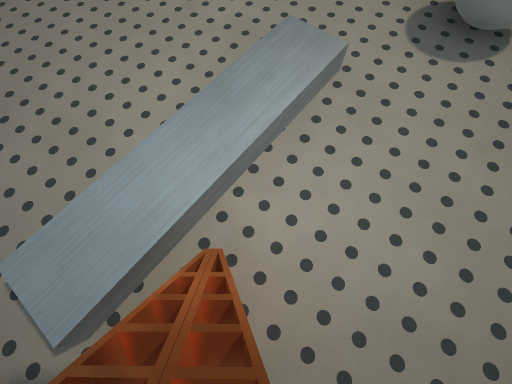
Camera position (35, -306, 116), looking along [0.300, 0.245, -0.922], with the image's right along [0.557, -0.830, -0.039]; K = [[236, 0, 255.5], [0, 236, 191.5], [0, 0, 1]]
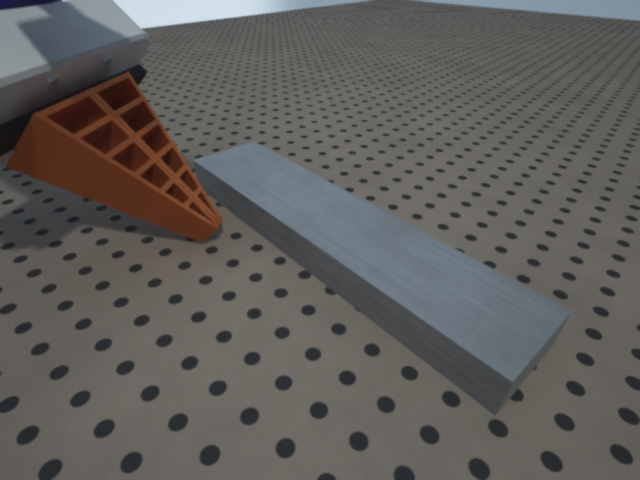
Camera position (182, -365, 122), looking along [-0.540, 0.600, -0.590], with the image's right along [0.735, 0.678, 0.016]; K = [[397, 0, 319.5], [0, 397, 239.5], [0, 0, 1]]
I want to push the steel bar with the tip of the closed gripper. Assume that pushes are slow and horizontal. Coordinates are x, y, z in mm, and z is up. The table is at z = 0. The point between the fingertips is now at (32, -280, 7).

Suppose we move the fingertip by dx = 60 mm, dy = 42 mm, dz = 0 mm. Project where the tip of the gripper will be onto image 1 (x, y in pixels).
(220, 128)

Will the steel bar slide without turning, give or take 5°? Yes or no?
Yes
